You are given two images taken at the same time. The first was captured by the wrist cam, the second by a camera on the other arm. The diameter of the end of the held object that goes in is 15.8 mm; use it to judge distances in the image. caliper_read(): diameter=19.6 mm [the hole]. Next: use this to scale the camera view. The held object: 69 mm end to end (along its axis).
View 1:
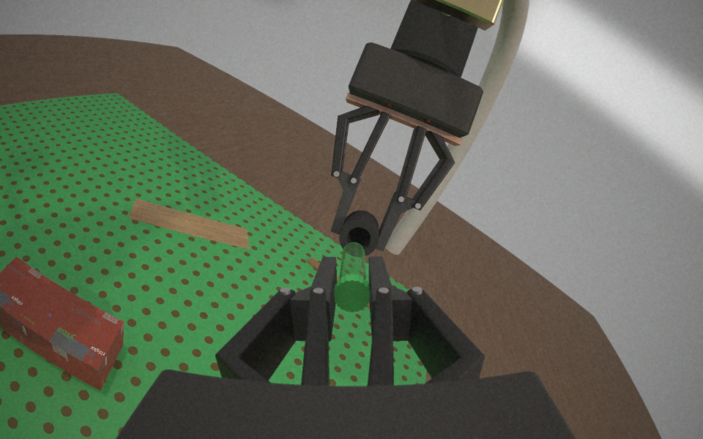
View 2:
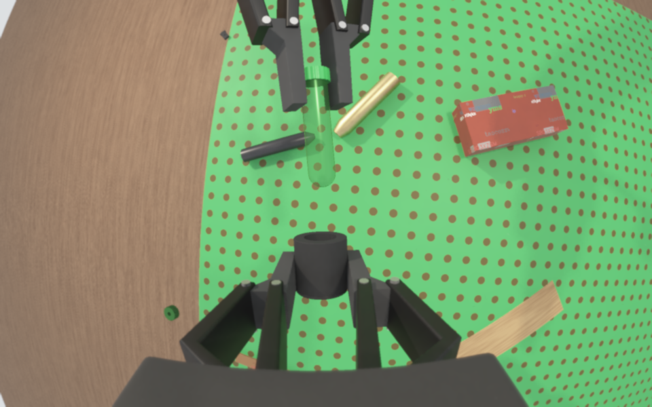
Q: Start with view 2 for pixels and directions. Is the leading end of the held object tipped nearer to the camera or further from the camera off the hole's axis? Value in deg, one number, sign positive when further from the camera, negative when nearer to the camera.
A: 0

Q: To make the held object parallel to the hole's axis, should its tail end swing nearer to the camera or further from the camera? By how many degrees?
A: 0°

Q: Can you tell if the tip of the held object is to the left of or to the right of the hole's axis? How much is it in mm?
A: 2.4 mm right

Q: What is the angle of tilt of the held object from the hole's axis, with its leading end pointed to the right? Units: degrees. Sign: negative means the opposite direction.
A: 4

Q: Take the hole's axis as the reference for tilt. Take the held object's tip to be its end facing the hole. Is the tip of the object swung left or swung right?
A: It's swung right.
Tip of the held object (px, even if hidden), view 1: (353, 249)
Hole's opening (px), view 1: (358, 238)
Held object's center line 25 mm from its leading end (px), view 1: (353, 263)
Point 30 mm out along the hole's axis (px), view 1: (356, 251)
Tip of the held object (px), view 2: (323, 186)
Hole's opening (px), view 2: (320, 236)
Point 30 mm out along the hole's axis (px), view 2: (318, 186)
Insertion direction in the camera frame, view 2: [0.02, 0.99, 0.12]
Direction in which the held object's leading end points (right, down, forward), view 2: [0.09, 0.99, 0.12]
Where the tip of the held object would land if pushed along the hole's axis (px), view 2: (324, 237)
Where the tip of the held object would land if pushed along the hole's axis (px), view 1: (356, 237)

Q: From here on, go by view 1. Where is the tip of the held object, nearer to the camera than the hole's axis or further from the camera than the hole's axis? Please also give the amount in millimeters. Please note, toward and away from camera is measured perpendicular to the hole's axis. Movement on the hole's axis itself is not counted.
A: 1.1 mm nearer
